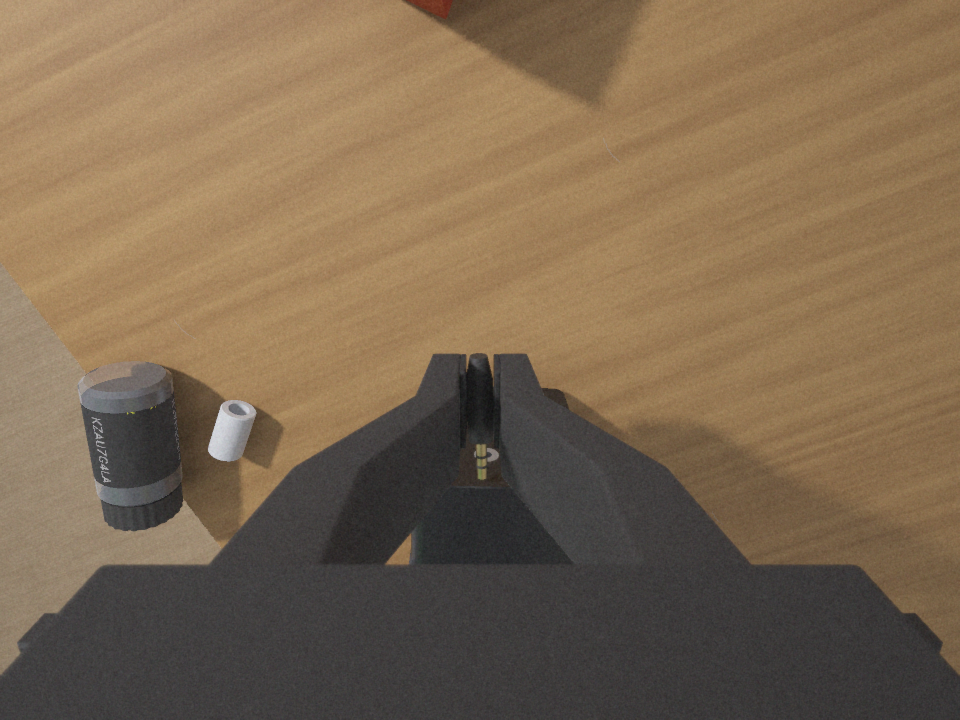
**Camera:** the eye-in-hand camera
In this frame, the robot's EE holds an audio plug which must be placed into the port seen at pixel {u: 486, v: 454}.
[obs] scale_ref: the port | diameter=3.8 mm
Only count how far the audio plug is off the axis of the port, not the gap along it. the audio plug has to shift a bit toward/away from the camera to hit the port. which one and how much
away, 17 mm

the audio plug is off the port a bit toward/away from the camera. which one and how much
toward, 17 mm

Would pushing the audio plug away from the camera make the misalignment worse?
No

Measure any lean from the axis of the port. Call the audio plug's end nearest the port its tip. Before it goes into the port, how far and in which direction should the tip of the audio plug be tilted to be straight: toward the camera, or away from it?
3.7° away from the camera

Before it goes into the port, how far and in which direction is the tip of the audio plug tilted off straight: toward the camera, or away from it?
3.7° toward the camera

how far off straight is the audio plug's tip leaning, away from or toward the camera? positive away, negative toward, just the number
-3.7°

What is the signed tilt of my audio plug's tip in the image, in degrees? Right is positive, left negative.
4.4°

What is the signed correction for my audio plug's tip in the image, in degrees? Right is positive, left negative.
-4.4°

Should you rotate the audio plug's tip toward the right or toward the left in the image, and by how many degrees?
Toward the left, 4.4°

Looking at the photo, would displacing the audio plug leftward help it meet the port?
No
